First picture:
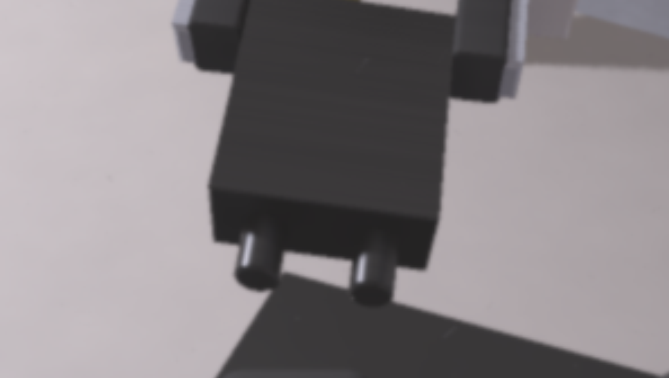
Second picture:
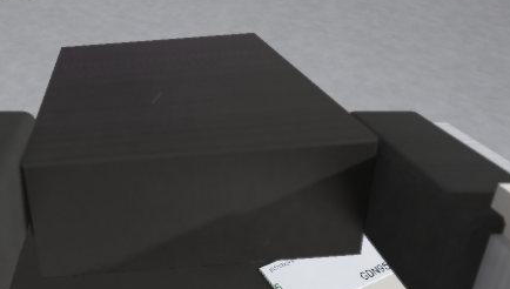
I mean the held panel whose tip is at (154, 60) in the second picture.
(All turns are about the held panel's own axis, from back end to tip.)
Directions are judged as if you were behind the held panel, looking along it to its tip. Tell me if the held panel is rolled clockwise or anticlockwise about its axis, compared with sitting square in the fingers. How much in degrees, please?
4 degrees anticlockwise
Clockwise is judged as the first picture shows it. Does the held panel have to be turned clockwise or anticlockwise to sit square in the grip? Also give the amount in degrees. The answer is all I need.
4 degrees anticlockwise
